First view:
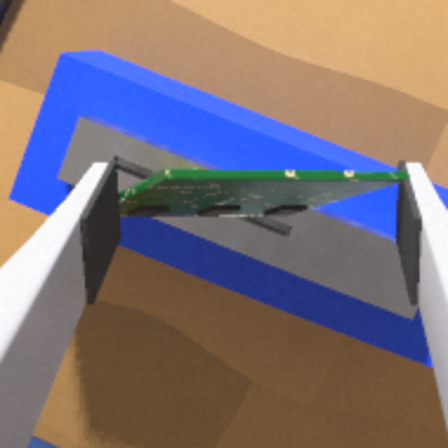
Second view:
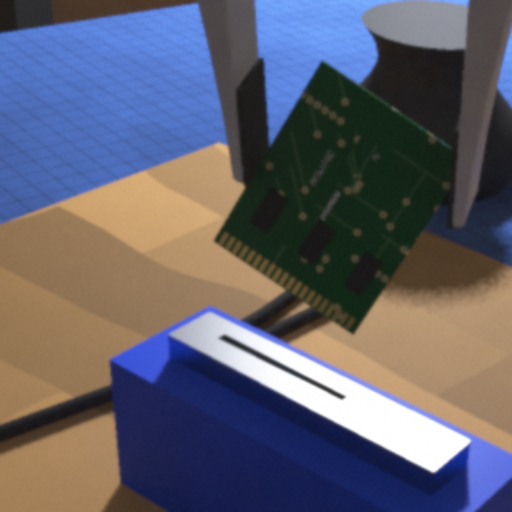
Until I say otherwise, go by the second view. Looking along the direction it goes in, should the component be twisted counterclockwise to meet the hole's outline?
No.

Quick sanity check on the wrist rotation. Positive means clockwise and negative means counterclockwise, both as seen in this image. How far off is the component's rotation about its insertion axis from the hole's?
-22°

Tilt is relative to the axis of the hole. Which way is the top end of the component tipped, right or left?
It's tipped right.

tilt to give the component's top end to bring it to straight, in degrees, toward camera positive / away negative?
+7°

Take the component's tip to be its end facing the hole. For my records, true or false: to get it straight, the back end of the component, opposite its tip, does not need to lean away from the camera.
True

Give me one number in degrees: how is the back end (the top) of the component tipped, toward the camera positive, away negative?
-7°
